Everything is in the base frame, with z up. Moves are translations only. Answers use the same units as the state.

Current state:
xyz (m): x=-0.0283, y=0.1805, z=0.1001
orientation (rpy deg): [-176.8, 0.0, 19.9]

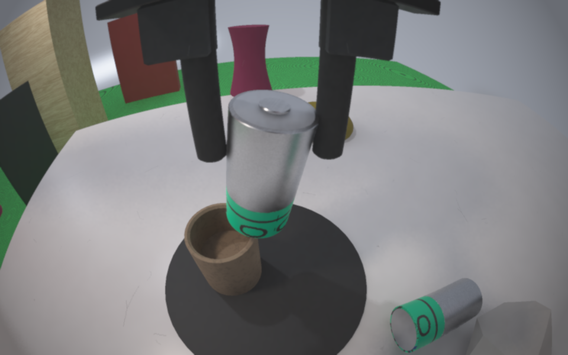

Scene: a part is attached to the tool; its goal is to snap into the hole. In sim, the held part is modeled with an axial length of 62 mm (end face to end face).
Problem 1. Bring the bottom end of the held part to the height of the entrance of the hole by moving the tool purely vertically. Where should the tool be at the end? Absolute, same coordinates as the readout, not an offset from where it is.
x=-0.0283, y=0.1805, z=0.0900
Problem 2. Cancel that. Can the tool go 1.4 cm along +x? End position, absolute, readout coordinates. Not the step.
x=-0.0143, y=0.1805, z=0.1001
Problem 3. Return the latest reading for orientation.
[-176.8, 0.0, 19.9]
